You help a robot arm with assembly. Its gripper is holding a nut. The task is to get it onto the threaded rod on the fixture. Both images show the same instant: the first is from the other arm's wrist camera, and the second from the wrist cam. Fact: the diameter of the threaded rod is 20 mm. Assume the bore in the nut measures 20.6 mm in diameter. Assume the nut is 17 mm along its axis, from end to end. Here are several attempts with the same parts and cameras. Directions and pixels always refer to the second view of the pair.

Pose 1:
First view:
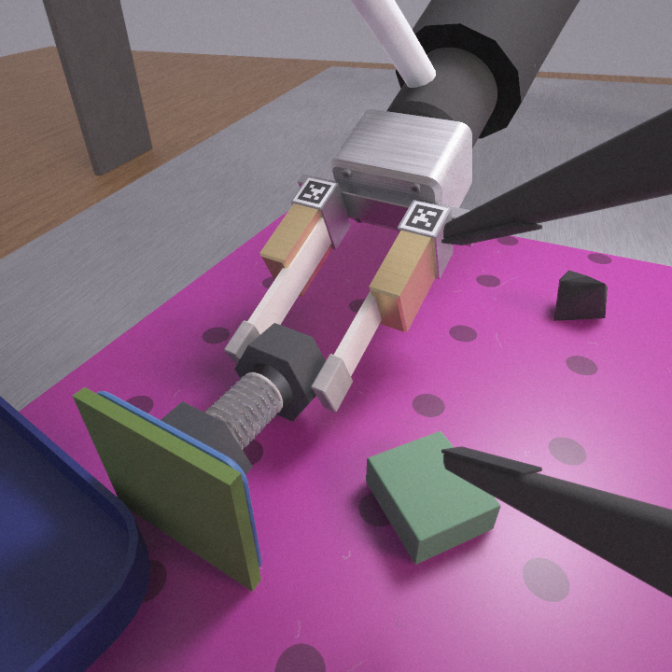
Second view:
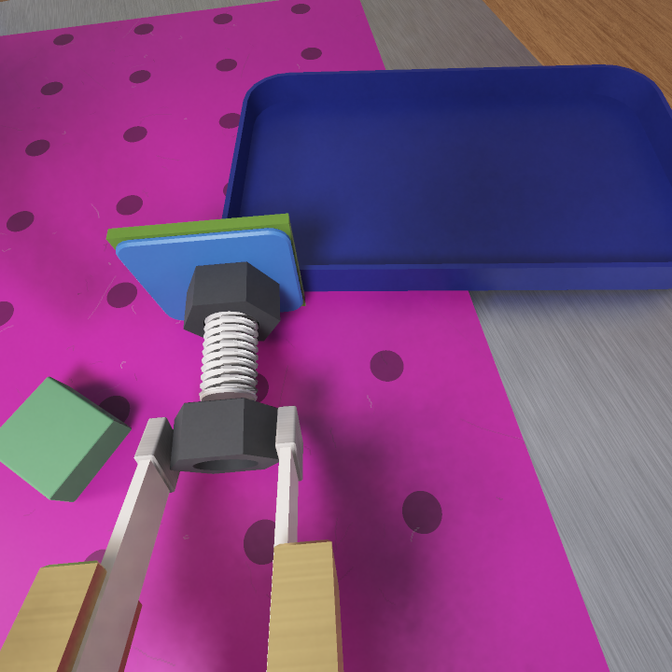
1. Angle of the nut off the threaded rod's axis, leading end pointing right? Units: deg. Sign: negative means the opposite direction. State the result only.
0
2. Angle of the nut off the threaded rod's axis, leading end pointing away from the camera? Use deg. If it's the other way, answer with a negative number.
0
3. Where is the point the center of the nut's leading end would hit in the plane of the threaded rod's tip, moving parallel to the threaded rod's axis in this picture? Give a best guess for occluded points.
(228,400)

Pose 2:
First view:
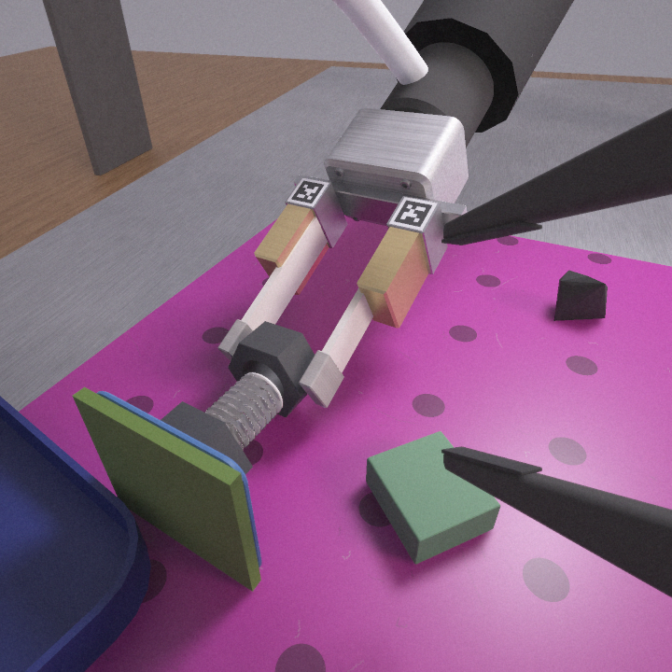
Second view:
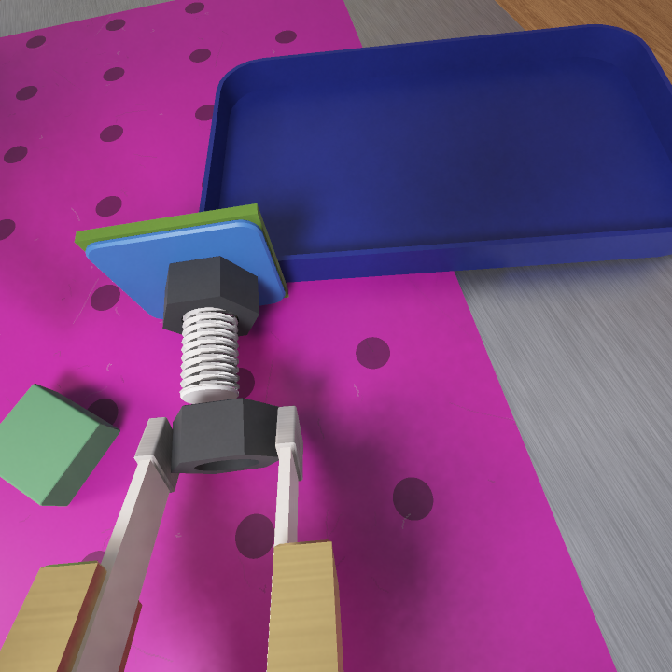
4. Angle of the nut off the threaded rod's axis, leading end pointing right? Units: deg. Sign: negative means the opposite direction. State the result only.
0
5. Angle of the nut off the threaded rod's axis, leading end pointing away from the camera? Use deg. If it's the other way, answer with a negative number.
0
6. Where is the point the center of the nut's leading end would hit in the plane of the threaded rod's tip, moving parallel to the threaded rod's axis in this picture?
(226,396)

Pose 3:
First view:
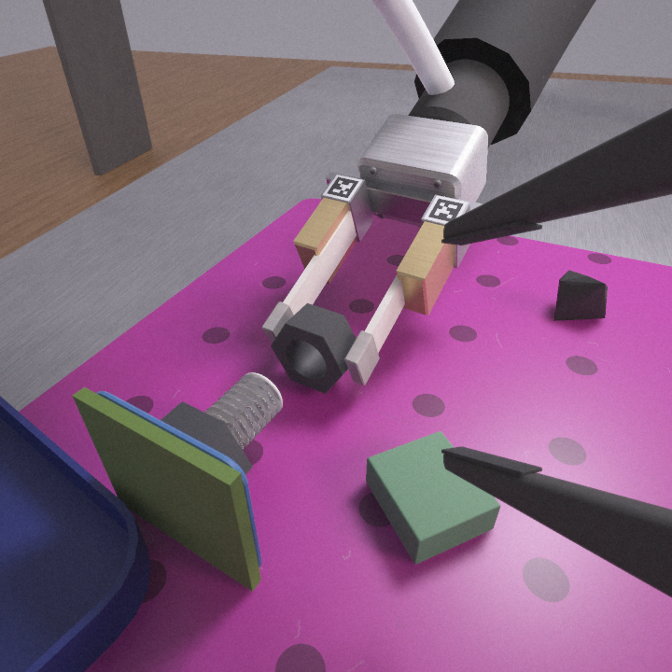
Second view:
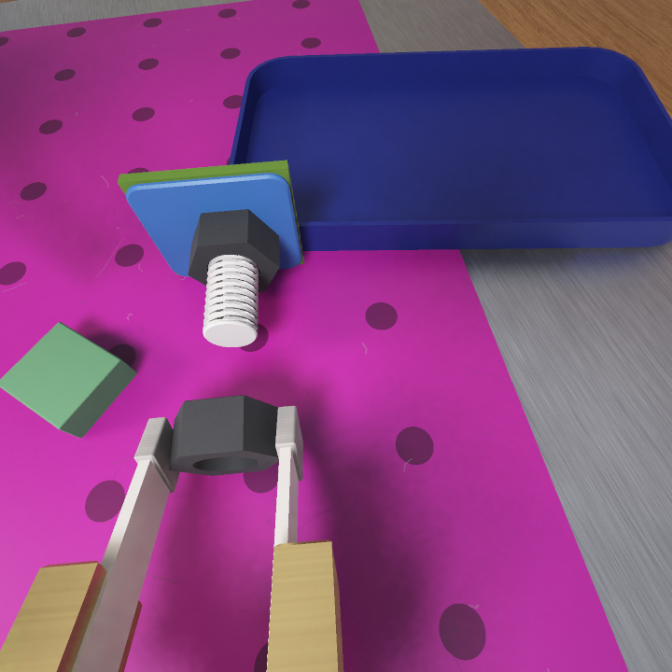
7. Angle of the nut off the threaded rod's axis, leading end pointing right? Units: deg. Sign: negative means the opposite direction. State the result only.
-1
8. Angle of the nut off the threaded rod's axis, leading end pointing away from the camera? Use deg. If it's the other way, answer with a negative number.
1
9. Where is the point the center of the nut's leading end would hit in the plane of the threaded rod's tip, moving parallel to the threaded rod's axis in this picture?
(231,341)

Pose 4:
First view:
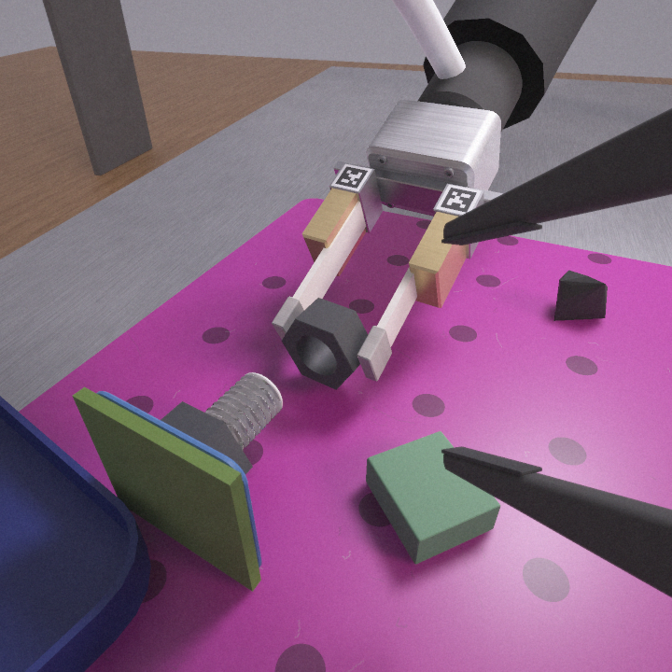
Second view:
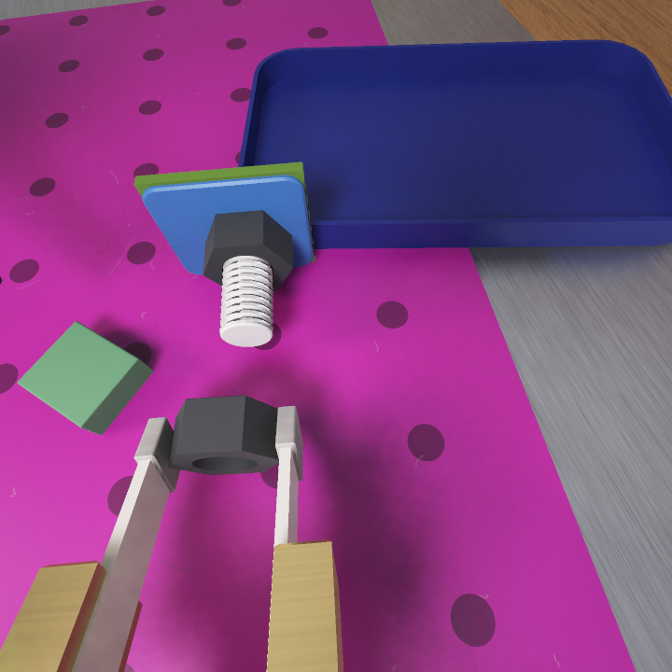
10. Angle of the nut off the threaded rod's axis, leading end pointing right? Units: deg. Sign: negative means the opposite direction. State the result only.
3
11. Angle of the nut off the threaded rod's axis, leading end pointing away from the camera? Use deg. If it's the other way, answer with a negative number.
3
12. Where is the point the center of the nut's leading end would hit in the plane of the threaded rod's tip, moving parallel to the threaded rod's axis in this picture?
(232,338)
